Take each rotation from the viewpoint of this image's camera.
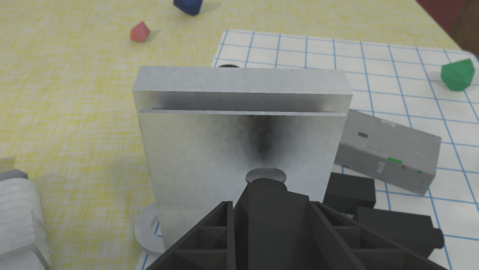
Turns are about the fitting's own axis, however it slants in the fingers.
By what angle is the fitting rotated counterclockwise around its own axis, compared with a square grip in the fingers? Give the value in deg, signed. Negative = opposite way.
-17
